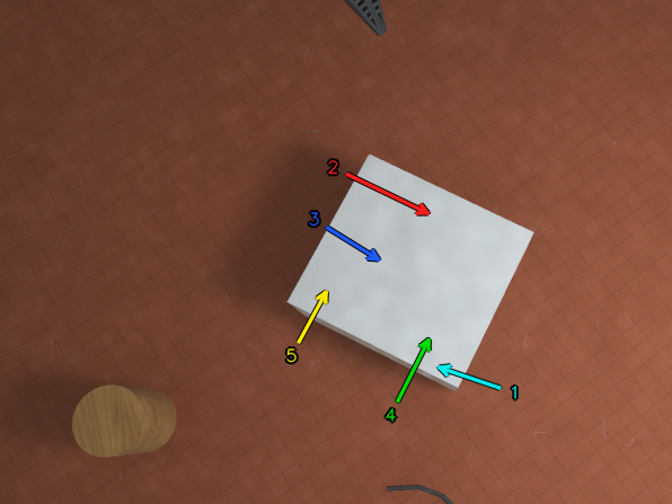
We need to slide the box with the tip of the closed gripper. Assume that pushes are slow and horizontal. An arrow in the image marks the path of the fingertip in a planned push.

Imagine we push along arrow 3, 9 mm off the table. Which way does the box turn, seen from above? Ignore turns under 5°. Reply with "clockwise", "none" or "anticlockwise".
none
